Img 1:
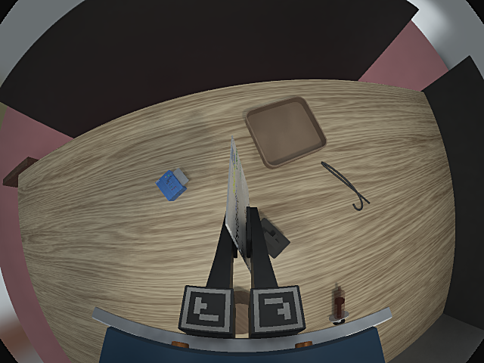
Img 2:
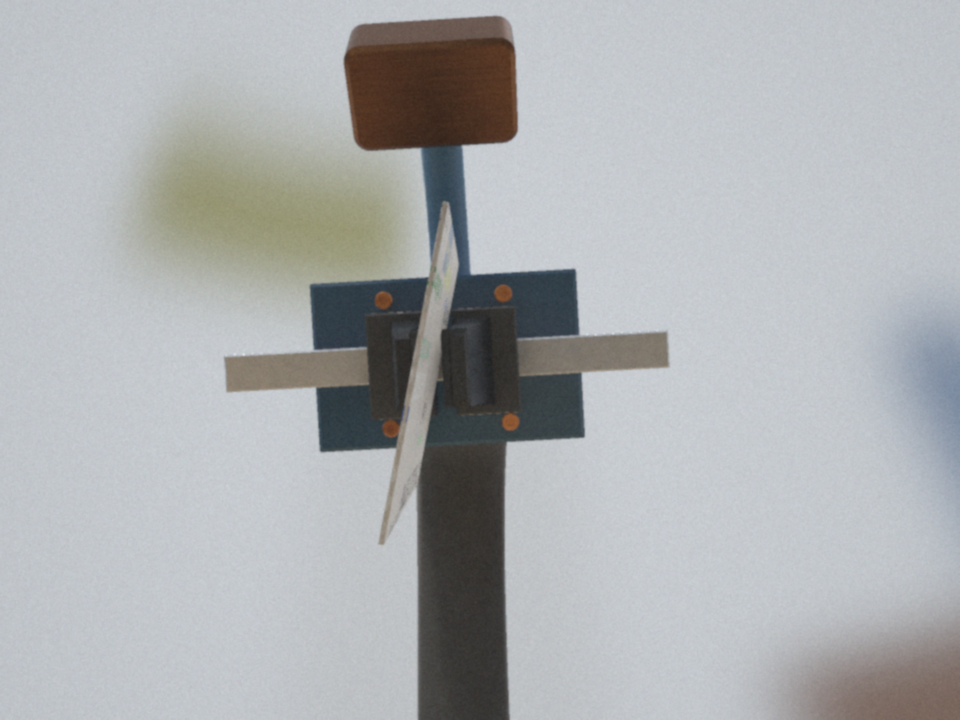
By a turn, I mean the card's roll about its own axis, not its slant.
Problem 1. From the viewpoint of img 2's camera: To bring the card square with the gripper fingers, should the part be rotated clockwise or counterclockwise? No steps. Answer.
Counterclockwise
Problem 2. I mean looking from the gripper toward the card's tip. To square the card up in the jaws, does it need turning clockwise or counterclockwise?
Clockwise
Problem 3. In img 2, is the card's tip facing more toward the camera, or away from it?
Toward
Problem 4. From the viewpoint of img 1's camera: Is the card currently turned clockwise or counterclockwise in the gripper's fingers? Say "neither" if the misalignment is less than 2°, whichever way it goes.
Counterclockwise
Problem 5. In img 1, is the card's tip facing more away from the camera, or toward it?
Away
